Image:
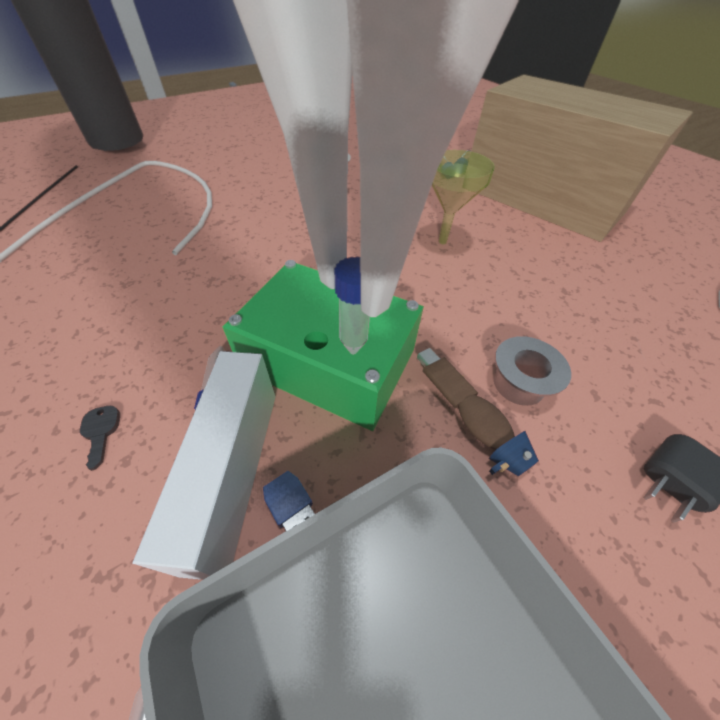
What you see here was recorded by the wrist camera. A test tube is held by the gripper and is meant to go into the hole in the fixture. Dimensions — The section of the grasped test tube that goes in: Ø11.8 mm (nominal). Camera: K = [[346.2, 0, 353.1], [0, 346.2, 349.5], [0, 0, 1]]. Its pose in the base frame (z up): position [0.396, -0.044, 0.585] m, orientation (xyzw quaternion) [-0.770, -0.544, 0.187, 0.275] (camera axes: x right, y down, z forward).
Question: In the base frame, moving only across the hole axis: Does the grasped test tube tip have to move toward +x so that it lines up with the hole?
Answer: no
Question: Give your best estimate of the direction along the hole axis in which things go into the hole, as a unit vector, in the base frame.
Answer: [0.00, 0.00, -1.00]
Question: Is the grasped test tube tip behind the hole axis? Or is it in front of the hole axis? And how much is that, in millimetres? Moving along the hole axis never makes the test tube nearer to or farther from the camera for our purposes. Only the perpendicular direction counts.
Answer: 23.8 mm in front
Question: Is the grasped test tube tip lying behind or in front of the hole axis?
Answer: in front
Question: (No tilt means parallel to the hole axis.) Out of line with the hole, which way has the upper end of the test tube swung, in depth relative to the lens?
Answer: Toward the lens
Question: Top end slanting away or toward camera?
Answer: toward
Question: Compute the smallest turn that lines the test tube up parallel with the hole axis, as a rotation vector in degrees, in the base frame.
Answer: [0, -2, 0]
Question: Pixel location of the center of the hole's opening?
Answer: (316, 340)
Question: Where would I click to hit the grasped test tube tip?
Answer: (353, 351)
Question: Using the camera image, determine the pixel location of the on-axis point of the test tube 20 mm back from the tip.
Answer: (354, 321)
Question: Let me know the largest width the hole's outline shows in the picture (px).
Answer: 24
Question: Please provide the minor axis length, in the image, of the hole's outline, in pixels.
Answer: 18
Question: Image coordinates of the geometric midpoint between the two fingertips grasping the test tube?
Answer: (353, 295)
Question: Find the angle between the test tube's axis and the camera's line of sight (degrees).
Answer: 37
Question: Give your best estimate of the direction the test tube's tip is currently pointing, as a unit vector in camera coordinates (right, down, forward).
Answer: [-0.02, 0.60, 0.80]
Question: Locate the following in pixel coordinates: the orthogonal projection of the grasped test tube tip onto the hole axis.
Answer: (313, 314)
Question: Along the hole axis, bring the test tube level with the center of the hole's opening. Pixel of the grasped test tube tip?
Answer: (352, 376)
